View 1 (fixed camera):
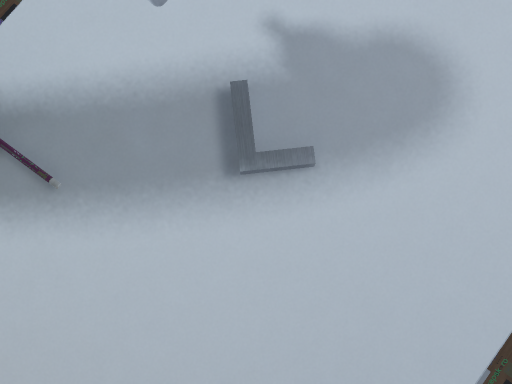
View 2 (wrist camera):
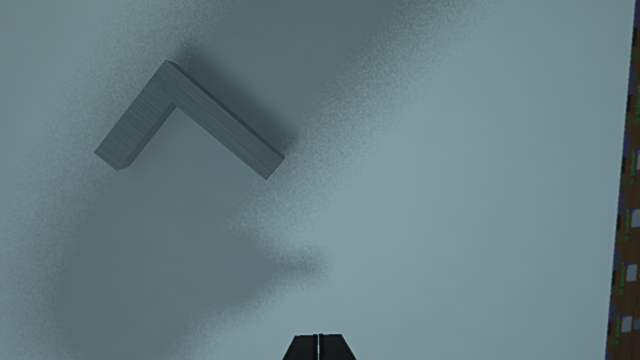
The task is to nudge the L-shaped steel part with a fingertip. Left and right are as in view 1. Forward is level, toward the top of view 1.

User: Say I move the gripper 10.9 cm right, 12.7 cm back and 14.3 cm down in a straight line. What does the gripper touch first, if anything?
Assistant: Nothing
